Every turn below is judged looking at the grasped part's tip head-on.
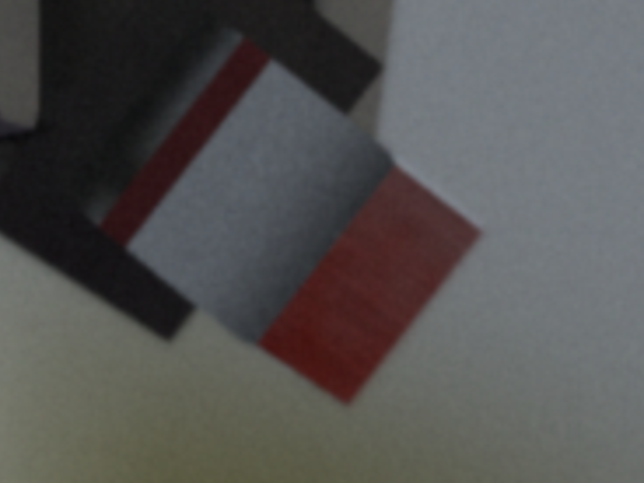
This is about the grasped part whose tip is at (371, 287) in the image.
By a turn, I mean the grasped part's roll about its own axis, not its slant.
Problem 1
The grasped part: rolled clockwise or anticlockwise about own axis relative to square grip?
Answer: Clockwise
